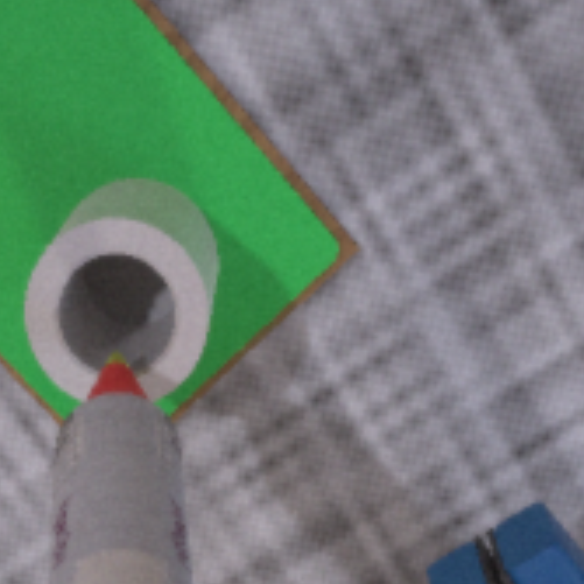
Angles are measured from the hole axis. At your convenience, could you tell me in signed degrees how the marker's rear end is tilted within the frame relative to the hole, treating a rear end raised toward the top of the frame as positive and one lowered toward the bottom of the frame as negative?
-8°
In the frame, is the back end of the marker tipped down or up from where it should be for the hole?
down
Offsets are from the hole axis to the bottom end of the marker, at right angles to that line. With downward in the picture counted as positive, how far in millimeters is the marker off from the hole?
+5.9 mm
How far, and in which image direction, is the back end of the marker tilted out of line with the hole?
5° to the right
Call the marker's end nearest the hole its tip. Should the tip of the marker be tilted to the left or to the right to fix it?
The tip should be tilted to the right.
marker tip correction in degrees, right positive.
5
